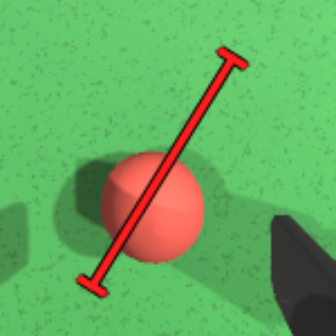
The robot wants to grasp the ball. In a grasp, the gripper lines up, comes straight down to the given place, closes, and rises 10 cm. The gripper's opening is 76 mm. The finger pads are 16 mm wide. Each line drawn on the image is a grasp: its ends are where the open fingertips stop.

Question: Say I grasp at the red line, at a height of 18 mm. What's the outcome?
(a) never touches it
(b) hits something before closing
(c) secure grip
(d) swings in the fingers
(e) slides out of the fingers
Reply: c
